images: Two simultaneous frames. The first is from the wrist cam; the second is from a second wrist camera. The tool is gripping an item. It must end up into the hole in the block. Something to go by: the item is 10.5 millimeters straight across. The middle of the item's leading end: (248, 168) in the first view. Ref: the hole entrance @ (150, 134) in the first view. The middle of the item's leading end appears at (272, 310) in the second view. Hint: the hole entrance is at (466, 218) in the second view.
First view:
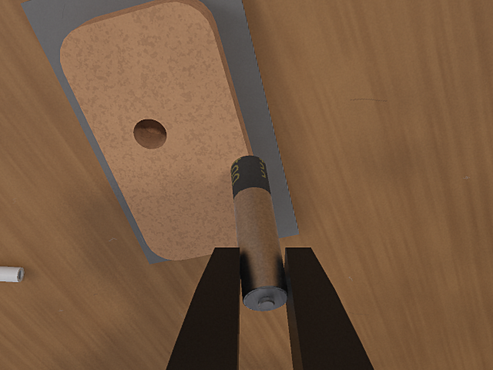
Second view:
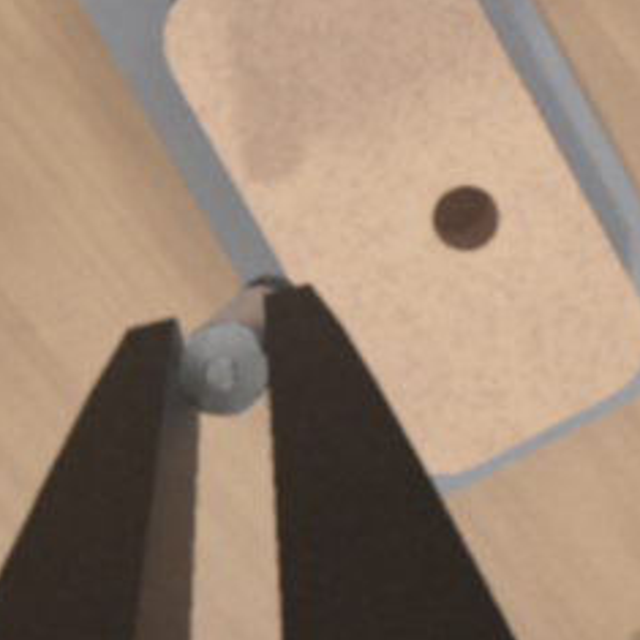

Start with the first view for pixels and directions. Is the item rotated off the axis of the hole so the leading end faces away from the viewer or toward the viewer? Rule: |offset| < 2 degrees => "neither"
toward
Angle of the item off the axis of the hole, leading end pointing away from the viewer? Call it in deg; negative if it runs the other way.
-11
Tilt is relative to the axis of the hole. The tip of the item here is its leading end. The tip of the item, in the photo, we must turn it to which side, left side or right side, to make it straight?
right
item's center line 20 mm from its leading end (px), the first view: (255, 219)
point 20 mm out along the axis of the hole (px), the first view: (137, 163)
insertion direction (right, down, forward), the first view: [0.00, -0.52, 0.85]
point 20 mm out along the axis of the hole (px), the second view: (489, 254)
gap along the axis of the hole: 22.2 mm
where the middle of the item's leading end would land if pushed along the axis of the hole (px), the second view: (270, 264)
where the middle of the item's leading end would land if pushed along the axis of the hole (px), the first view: (248, 135)
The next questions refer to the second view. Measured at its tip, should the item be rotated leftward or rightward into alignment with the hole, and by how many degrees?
Leftward, 4°
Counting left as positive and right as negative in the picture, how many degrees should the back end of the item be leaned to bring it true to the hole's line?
-4°
